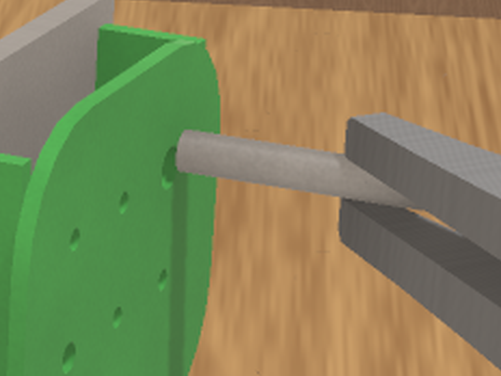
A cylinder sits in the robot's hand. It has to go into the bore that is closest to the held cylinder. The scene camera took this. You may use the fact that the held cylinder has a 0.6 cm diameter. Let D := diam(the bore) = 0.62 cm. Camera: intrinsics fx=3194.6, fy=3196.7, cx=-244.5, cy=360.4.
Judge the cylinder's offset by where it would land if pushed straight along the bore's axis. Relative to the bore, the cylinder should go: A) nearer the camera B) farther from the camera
A
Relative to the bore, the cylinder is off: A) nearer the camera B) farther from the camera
B
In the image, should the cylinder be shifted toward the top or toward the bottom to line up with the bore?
Toward the bottom
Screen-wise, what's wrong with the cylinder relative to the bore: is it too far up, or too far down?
It's too far up on the screen.
